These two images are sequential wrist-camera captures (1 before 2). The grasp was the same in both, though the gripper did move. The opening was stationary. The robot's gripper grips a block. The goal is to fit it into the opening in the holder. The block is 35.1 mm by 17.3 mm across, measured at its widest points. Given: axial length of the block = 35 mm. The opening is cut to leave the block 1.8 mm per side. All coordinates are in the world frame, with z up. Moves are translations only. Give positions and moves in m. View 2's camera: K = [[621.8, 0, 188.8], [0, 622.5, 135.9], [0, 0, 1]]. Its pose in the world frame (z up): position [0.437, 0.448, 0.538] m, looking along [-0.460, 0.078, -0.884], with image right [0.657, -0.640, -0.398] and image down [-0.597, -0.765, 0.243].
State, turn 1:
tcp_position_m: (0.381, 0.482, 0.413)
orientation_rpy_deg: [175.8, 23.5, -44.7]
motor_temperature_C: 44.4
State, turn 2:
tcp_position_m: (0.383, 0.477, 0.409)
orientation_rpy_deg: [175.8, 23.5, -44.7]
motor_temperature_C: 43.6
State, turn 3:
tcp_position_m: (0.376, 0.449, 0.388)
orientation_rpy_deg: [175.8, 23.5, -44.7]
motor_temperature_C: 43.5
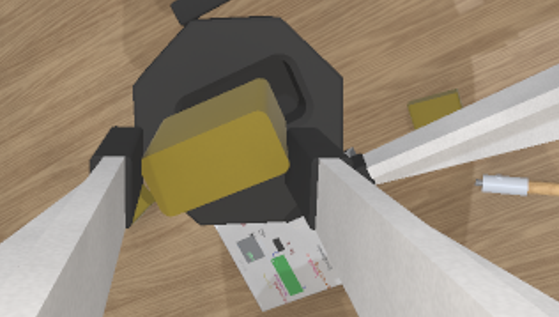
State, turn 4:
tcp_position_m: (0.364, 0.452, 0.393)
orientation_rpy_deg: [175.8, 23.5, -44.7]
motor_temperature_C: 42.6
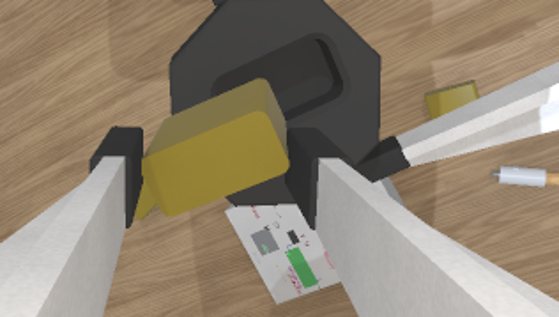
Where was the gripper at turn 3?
(0.376, 0.449, 0.388)
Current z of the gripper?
0.393
